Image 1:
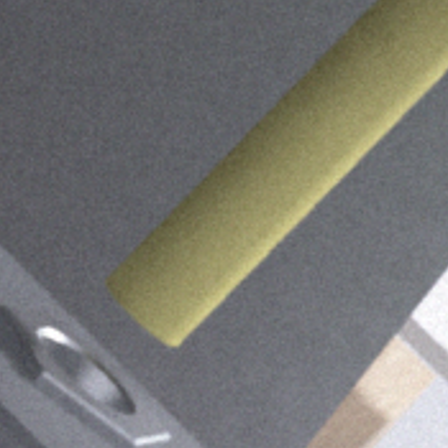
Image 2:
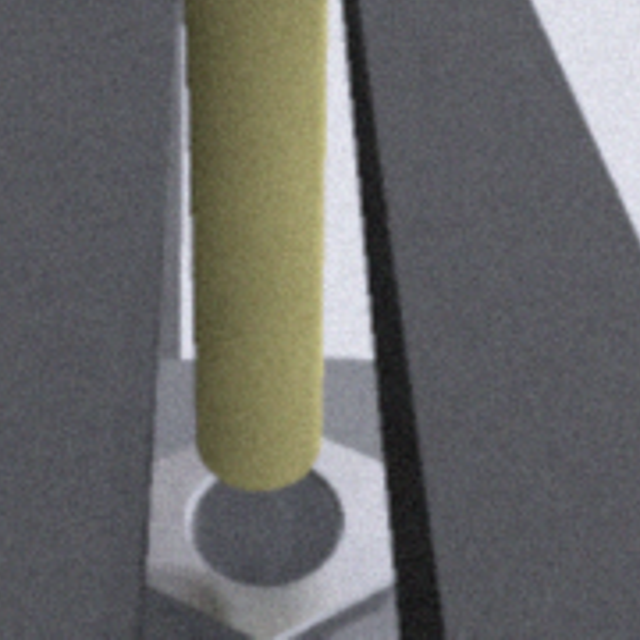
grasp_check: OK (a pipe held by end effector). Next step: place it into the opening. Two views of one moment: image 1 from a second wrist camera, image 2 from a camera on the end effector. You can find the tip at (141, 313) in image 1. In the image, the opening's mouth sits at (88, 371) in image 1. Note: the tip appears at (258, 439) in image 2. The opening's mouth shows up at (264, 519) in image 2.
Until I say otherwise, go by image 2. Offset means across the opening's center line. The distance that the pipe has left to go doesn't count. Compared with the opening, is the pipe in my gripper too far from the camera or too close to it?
It's too far from the camera.
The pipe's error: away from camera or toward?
Away from the camera.
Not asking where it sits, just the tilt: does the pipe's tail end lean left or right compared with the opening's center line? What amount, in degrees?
Right, 1°
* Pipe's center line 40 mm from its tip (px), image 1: (385, 62)
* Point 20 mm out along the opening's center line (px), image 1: (207, 245)
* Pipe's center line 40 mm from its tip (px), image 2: (256, 61)
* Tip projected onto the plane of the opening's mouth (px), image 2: (260, 512)
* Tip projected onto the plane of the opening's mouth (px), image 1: (87, 369)
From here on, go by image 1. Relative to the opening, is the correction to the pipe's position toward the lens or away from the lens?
Toward the lens
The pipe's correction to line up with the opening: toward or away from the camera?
Toward
